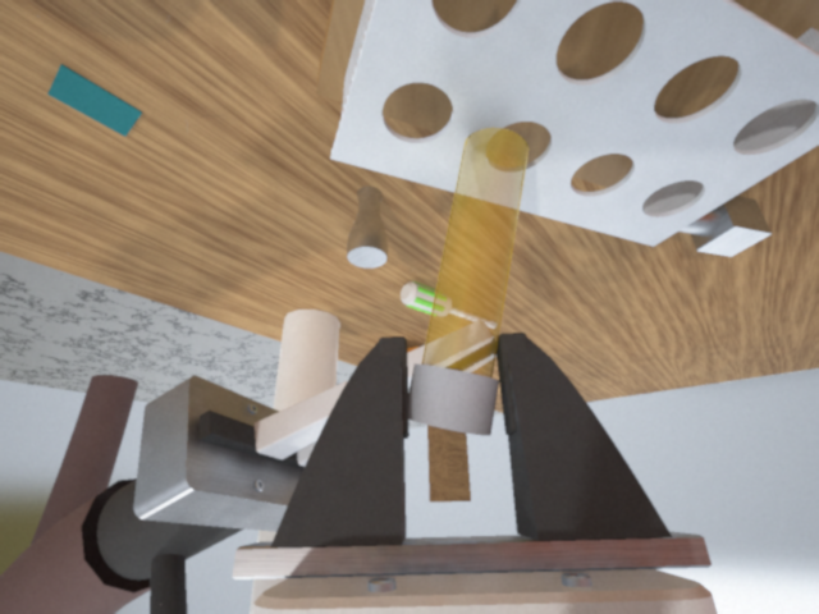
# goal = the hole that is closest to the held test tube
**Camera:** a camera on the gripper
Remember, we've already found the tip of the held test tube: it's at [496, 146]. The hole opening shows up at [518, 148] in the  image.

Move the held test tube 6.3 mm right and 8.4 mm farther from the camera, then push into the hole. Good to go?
Not yet. Tilt the held test tube's rear end 16 degrees right and 10 degrees closer to the camera, pivoting on its tip. Then make that move, and slide it straight in.
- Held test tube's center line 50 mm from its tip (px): [468, 302]
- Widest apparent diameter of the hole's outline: 68 px
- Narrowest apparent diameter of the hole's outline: 47 px
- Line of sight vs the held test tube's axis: 57 degrees
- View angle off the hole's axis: 45 degrees
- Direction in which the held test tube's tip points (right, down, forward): [0.20, -0.96, 0.18]
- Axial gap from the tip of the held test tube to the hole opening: 5.2 mm
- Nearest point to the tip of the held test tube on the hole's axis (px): [520, 160]
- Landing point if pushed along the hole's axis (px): [494, 133]
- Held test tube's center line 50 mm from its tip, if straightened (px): [516, 290]
